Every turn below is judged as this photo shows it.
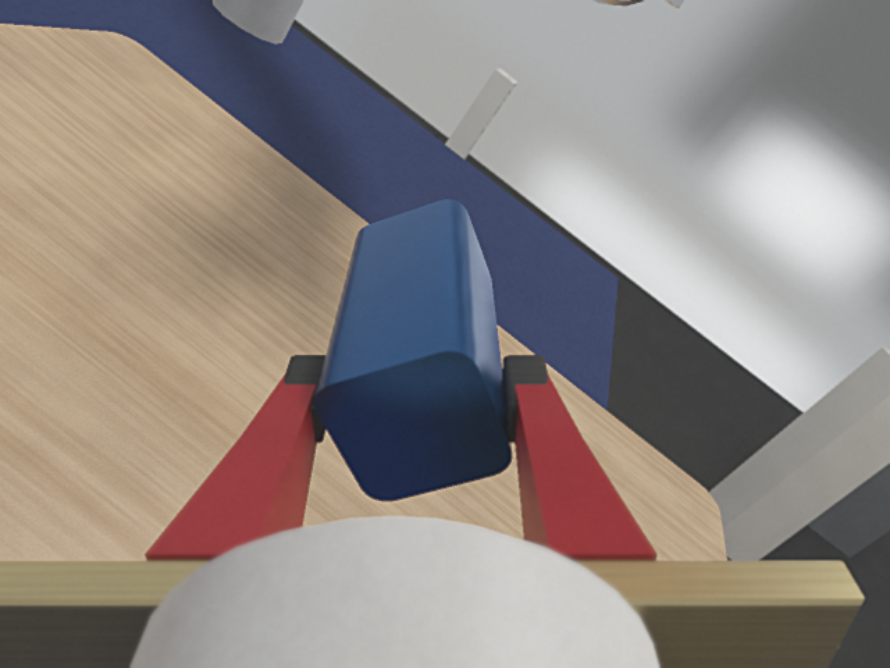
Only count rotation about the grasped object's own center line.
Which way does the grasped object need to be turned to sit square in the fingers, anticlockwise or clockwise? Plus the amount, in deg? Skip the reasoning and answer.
20° clockwise

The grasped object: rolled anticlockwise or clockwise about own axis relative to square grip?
Anticlockwise
